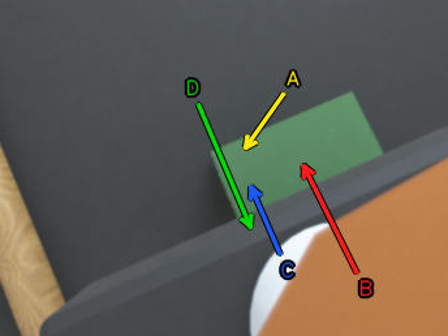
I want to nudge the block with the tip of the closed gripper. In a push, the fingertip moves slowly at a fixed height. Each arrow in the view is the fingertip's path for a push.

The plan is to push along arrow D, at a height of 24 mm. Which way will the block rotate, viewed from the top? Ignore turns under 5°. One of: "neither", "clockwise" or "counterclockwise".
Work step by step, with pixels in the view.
The push goes from [198, 104] to [250, 226].
In the view, it goes mostly down.
The center of mass is at [292, 161].
The push's line passes left of the center of mass.
Pushing down, left of the center of mass, turns it counterclockwise.
Answer: counterclockwise
